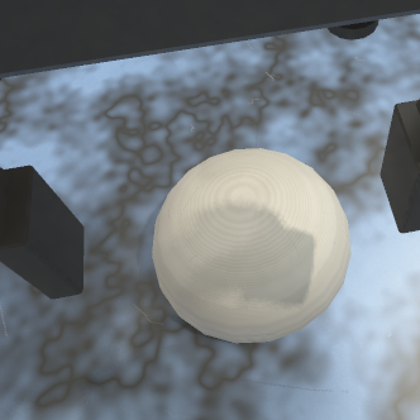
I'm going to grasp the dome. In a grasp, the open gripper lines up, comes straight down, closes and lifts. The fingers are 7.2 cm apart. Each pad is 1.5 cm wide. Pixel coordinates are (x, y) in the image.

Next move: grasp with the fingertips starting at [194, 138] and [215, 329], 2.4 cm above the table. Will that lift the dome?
No
